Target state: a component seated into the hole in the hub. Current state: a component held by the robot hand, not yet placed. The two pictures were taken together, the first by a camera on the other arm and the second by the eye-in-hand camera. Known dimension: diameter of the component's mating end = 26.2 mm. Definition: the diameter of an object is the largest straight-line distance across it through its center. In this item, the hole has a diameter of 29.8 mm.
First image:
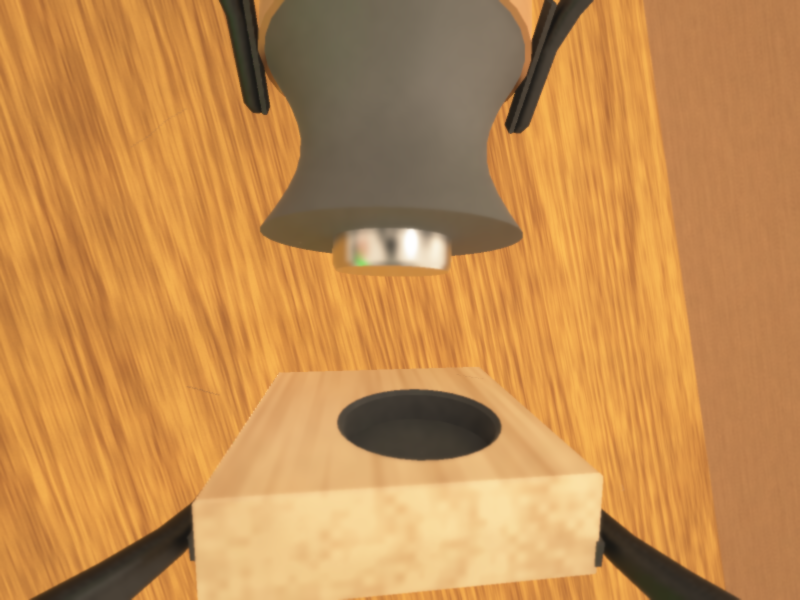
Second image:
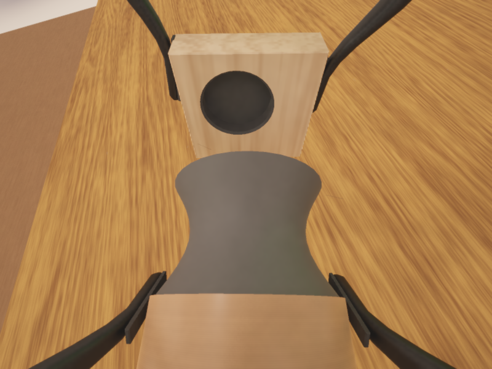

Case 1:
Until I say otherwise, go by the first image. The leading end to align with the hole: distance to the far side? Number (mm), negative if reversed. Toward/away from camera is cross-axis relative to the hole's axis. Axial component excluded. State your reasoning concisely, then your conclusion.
The first image: leading end at x=391, y=271, hole at x=418, y=417
The second image: leading end at x=248, y=177, hole at x=237, y=106
Let g be the gap along the axis, d the offset away from the first image's camera, and s the offset to the right in the first image
s ≈ -5.8 mm
In the first image it looks 30.7 mm out along the axis: 0.91 g + 0.4 d + 0.02 s = 30.7
In the second image it looks 27.1 mm out along the axis: 0.59 g + 0.81 d - 0.07 s = 27.1
Solving: g = 28.5 mm, d = 12.2 mm
Final answer: -12.2
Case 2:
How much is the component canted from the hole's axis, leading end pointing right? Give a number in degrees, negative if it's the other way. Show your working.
Leading end at x=391, y=271
50 mm back along its center line: x=395, y=50
If it were straight, that would be at x=393, y=30
The difference has a component of 2.0 px right
At about 4.62 px/mm, that's 2.0 / 4.62 = 0.4 mm
Its back end leans asin(0.4 / 50) = 0° that way
Final answer: 0
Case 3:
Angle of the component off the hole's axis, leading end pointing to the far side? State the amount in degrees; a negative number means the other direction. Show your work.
Leading end at x=391, y=271
50 mm back along its center line: x=395, y=50
If it were straight, that would be at x=393, y=30
The difference has a component of 18.1 px to the far side
At about 2.66 px/mm, that's 18.1 / 2.66 = 6.8 mm
Its back end leans asin(6.8 / 50) = 8° that way, so its leading end points to the near side
Final answer: -8
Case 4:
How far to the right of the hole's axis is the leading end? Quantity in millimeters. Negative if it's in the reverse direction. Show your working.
Leading end at x=391, y=271, hole at x=418, y=417
Gap along the axis ≈ 28.1 mm
Pushed straight in, it lands at x=391, y=393
Its miss has a component of 27.1 px left
Scale that way ≈ 4.67 px/mm
Offset = 27.1 / 4.67 = 5.8 mm
Final answer: -5.8
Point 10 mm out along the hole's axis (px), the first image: x=419, y=368
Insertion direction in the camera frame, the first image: [-0.01, 0.99, 0.11]
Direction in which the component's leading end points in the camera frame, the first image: [-0.02, 1.00, -0.02]
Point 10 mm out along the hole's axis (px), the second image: x=237, y=122
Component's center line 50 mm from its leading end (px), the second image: x=246, y=320
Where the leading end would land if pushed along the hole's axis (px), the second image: x=246, y=130
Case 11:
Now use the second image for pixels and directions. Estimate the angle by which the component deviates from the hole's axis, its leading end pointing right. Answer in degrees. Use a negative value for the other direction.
1
